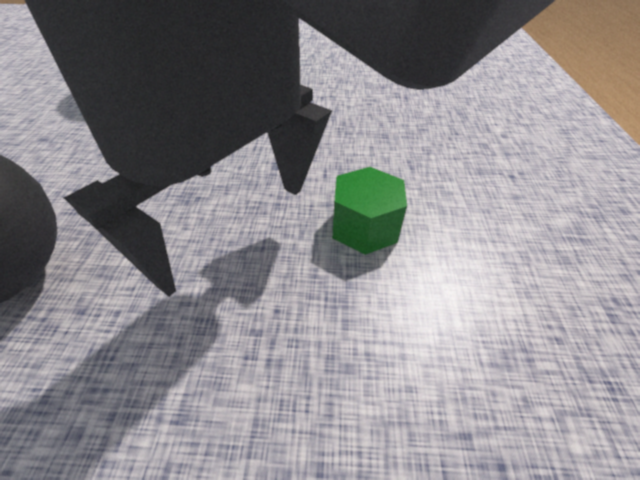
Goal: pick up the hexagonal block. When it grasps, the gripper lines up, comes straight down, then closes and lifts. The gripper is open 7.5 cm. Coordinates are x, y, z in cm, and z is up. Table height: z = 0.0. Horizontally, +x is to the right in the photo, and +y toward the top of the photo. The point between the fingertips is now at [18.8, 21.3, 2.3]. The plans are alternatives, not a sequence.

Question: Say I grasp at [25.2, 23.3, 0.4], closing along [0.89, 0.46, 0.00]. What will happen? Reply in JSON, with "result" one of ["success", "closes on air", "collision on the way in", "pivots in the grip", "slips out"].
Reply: {"result": "success"}

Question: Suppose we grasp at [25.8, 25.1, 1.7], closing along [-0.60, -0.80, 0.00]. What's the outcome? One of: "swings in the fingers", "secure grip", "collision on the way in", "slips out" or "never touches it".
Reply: secure grip

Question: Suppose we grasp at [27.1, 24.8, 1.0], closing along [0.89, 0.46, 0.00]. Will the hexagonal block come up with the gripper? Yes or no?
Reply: No

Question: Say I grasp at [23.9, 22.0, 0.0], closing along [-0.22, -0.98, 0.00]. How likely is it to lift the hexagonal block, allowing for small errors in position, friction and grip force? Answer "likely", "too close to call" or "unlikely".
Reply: unlikely

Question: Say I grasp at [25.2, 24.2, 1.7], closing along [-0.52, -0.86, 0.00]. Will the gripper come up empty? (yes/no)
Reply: no

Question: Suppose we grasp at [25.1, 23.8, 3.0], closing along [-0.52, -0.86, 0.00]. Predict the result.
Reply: The fingers miss it, and close on air.
